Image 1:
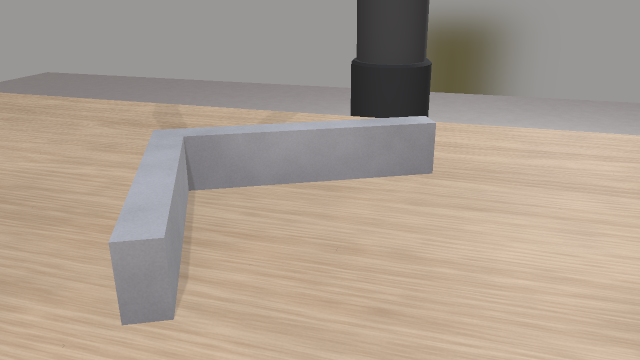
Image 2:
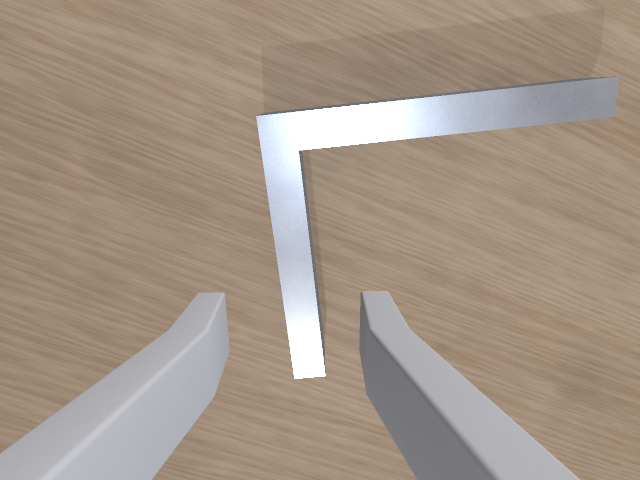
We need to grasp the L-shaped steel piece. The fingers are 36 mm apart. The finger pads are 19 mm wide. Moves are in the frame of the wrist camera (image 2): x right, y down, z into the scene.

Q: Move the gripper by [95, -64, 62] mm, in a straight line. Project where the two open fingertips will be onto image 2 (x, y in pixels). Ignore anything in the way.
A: [488, 139] and [575, 139]

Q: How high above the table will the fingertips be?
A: 38 mm

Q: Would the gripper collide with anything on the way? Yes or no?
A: No

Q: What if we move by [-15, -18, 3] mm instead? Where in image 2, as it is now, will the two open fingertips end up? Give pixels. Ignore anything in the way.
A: [175, 257] and [304, 256]

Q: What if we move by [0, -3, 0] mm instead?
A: [227, 311] and [359, 310]
